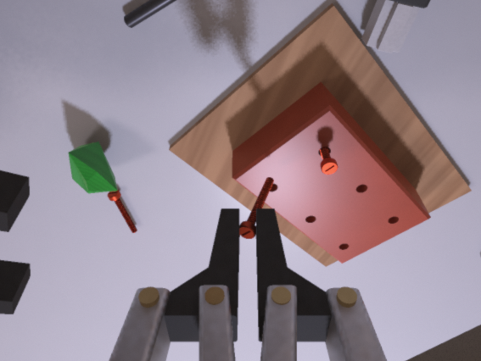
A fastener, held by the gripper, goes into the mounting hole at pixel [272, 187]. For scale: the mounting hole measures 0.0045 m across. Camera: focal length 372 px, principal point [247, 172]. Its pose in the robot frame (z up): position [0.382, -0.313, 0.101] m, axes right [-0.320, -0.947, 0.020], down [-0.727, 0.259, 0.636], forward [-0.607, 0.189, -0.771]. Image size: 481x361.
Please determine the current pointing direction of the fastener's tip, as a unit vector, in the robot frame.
[-0.12, -0.32, -0.94]

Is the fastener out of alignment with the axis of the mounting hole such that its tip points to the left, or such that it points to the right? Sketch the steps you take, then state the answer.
Tip at [270, 179]
20 mm back along its center line: [252, 218]
If it were straight, that would be at [274, 221]
The difference has a component of 21.1 px to the left
At about 3.16 px/mm, that's 21.1 / 3.16 = 6.7 mm
Its tail end leans asin(6.7 / 20) = 20° that way, so its tip points to the right
Answer: Right

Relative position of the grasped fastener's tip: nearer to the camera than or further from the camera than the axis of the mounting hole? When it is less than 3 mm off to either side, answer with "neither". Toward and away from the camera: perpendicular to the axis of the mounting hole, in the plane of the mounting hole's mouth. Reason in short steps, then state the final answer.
Tip at [270, 179], mounting hole at [272, 187]
Gap along the axis ≈ 7.2 mm
Pushed straight in, it lands at [268, 167]
Its miss has a component of 20.4 px nearer to the camera
Scale that way ≈ 1.99 px/mm
Offset = 20.4 / 1.99 = 10.3 mm
Answer: Nearer

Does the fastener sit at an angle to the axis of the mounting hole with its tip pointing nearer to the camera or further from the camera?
Further

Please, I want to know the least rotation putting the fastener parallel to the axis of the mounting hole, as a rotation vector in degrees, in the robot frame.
[19, -7, 0]

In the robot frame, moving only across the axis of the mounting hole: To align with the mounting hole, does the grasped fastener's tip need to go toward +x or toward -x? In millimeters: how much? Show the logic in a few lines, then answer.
Move to the right ≈ 0.4 mm, along [-0.21, -0.98, 0.00]
Move further from the camera ≈ 10.3 mm, along [-0.98, 0.21, 0.00]
x: 0.4 × -0.21 + 10.3 × -0.98 = -10.2 mm
Answer: -x, 10.2 mm

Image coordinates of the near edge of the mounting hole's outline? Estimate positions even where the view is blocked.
[271, 183]

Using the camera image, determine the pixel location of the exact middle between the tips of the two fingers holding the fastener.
[247, 221]

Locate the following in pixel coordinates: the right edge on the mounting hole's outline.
[277, 187]

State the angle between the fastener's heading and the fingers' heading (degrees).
19°

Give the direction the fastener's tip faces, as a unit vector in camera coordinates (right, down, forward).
[0.32, -0.60, 0.74]

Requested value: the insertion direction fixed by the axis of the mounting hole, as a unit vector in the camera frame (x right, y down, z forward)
[-0.02, -0.64, 0.77]

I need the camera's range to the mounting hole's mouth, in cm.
14.5 cm

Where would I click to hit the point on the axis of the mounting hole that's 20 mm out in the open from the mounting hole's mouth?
[276, 225]

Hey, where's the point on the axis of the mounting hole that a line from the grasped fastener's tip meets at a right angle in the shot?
[273, 200]

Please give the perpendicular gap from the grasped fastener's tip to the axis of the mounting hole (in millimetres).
10.3 mm
